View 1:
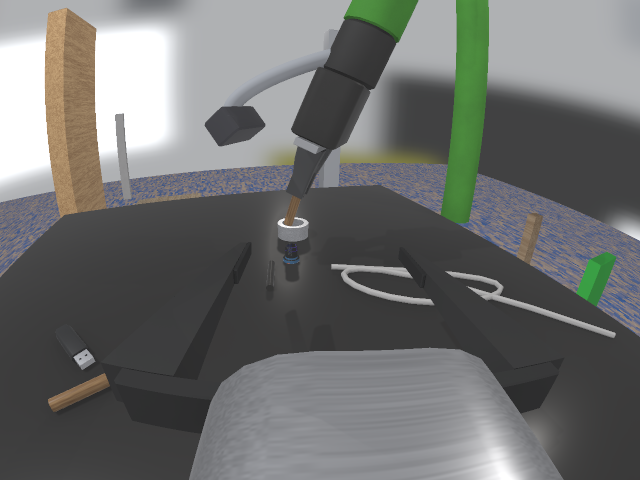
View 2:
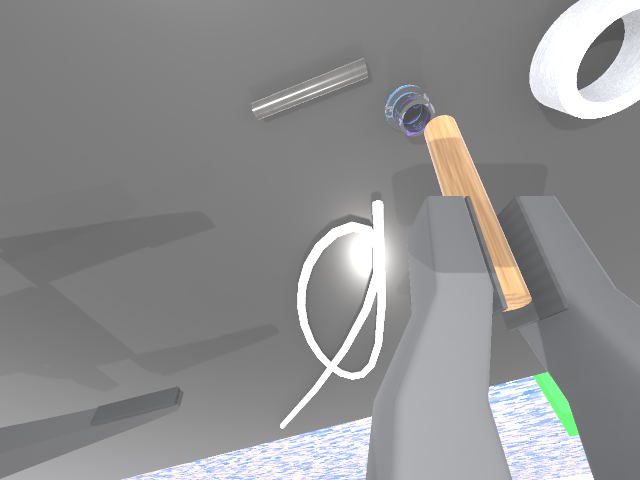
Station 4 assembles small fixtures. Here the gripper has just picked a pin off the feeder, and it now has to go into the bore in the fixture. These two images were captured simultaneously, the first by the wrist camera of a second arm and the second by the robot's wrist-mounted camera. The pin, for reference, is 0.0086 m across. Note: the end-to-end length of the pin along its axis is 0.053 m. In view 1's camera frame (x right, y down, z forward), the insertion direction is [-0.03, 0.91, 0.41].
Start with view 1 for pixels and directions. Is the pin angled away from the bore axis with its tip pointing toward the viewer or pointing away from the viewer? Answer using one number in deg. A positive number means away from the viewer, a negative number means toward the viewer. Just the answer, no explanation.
7

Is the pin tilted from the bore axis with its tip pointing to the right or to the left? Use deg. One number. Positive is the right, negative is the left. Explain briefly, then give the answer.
Tip at [288, 223]
20 mm back along its center line: [293, 205]
If it were straight, that would be at [287, 203]
The difference has a component of 6.0 px to the right
At about 1.07 px/mm, that's 6.0 / 1.07 = 5.6 mm
Its tail end leans asin(5.6 / 20) = 16° that way, so its tip points to the left
Answer: -16
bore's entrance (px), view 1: [291, 245]
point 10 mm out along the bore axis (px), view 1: [291, 236]
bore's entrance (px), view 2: [416, 118]
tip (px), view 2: [439, 129]
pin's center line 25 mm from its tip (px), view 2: [462, 192]
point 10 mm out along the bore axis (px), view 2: [425, 126]
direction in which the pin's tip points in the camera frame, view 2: [0.02, -0.82, 0.57]
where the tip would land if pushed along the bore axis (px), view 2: [417, 109]
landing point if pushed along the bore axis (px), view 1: [288, 245]
